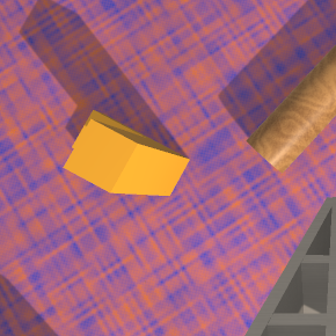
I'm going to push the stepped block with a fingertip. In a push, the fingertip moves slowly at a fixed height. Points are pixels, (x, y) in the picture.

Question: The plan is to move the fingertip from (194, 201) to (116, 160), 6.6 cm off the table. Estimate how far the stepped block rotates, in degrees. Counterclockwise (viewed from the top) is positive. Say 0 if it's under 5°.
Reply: 0
